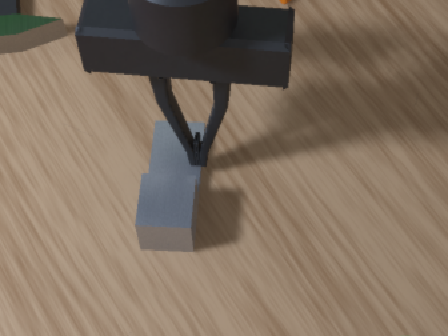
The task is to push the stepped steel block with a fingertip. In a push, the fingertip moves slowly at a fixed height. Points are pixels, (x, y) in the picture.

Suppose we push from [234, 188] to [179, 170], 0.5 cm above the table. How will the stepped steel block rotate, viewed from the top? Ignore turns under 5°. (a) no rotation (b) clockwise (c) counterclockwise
c
